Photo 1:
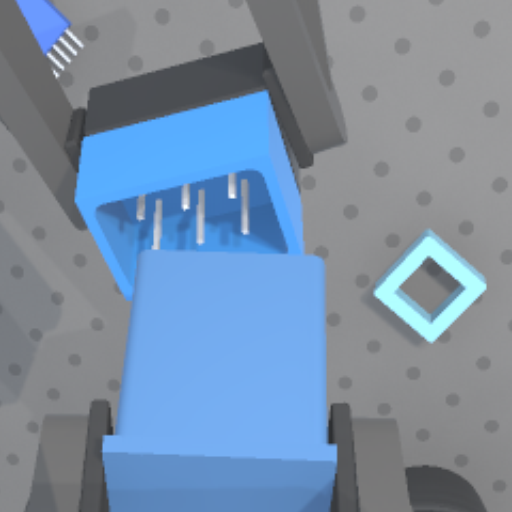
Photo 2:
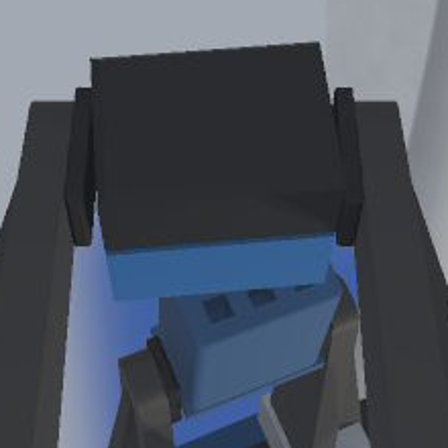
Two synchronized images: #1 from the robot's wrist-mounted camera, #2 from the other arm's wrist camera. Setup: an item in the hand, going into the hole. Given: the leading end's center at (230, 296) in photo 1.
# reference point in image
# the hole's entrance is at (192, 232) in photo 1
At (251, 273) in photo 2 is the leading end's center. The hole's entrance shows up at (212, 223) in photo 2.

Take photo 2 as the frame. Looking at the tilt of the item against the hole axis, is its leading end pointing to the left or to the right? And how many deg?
2 deg right
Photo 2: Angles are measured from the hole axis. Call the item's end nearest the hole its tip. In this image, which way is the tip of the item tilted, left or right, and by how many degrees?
Right, 2 degrees
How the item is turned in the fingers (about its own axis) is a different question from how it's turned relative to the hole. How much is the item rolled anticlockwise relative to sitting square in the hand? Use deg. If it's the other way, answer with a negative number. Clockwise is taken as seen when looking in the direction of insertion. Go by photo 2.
0
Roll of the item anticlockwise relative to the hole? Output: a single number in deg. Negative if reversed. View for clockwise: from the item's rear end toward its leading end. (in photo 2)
-17
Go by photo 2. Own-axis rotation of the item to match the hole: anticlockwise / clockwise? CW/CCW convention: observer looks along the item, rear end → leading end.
anticlockwise
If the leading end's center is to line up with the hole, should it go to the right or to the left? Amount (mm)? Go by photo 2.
5.3 mm left
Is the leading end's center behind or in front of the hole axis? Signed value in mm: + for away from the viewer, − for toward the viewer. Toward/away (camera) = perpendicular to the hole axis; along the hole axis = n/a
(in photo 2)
-0.1
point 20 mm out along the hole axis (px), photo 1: (188, 351)
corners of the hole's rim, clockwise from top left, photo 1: (90, 207), (260, 166), (291, 257), (132, 291)
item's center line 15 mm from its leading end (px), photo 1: (224, 396)
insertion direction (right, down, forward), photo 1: [0.02, -0.79, 0.61]
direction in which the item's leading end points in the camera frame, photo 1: [0.06, -0.80, 0.60]
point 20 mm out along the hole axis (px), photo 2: (210, 289)
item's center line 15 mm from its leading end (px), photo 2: (242, 316)
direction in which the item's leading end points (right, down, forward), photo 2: [0.05, -0.52, -0.85]
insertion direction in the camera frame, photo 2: [0.01, -0.52, -0.85]
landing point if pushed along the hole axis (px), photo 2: (255, 226)
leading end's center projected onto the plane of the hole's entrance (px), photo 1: (230, 218)
